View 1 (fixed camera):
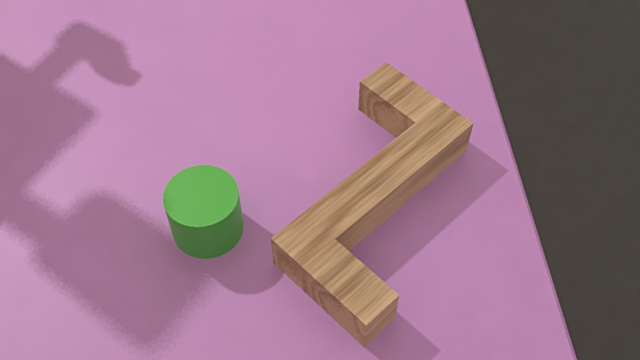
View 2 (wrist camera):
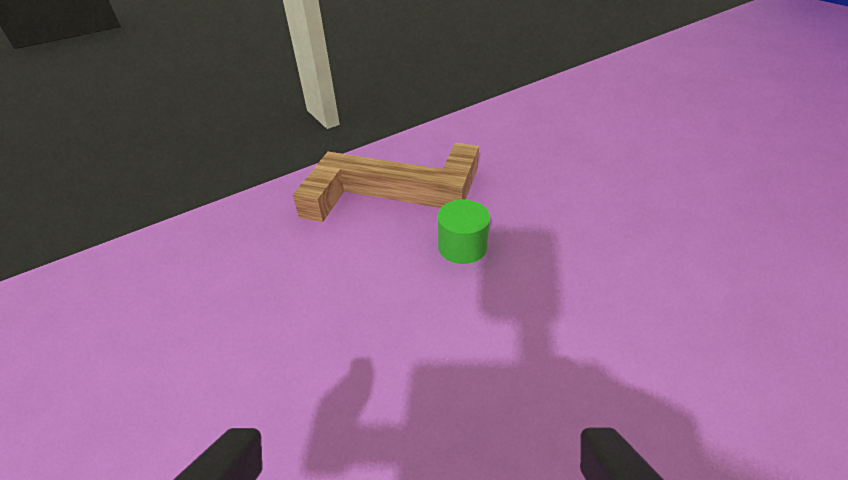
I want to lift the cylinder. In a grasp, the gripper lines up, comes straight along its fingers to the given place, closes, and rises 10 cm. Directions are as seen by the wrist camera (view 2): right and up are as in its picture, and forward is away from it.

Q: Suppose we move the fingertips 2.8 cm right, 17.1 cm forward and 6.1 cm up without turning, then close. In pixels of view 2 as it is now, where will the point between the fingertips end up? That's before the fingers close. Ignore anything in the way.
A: (465, 231)

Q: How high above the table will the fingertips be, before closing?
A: 1.9 cm

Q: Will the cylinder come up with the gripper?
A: Yes
